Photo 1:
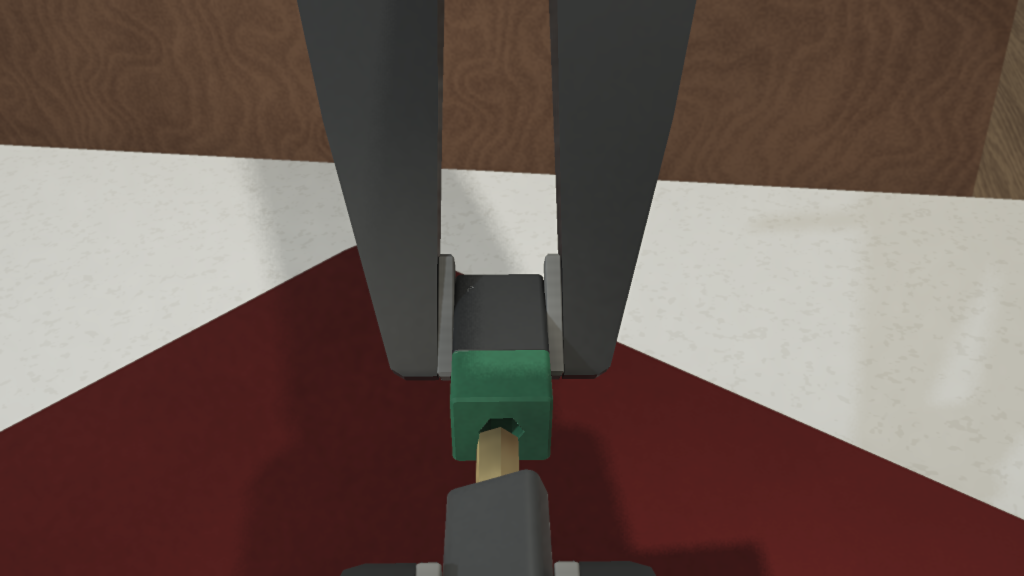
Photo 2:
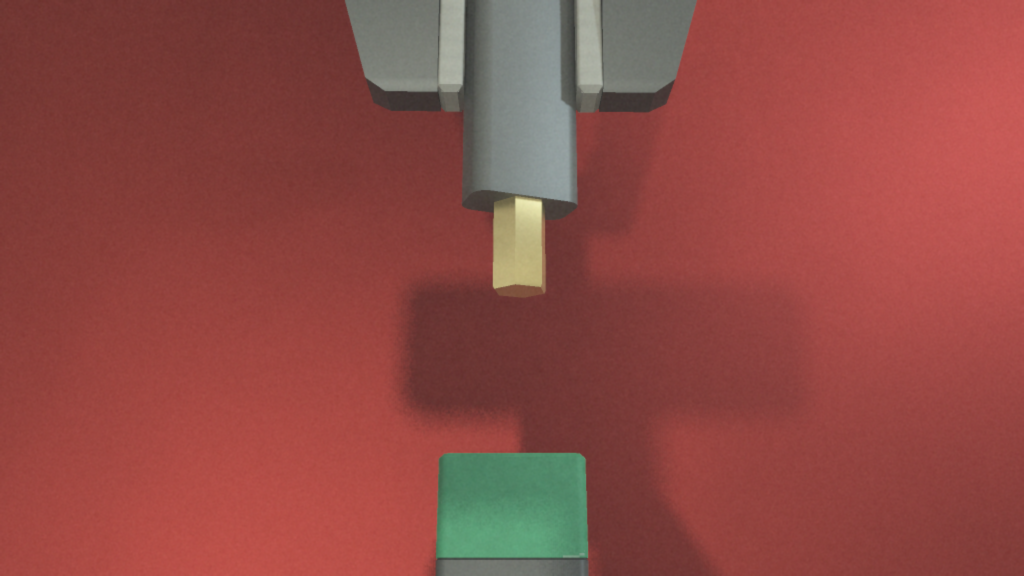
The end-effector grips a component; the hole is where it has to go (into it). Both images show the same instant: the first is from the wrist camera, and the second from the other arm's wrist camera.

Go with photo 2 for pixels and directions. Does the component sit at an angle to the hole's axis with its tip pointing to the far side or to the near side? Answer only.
far side

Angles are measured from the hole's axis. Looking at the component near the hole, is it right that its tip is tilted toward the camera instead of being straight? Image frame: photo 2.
No

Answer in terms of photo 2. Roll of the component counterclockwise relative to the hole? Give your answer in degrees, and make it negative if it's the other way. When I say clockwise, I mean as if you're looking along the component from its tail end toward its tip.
20.8

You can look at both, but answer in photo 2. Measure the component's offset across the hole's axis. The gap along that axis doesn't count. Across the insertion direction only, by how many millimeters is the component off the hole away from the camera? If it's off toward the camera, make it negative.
-12.1 mm

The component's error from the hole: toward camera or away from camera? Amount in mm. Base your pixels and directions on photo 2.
Toward camera, 12.1 mm.

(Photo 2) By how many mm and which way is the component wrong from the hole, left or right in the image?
0.7 mm right
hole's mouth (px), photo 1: (501,431)
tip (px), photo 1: (497,442)
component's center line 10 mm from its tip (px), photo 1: (497,516)
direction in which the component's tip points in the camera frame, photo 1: [-0.02, -0.55, 0.83]
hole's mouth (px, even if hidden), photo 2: (511,464)
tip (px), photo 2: (519,291)
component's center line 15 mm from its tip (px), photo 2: (520,123)
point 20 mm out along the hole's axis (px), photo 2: (511,258)
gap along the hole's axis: 12.0 mm
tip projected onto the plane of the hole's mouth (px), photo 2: (519,437)
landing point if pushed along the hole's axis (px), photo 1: (496,361)

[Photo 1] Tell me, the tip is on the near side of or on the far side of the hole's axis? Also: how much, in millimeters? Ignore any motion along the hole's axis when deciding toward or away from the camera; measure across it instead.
12.2 mm to the near side
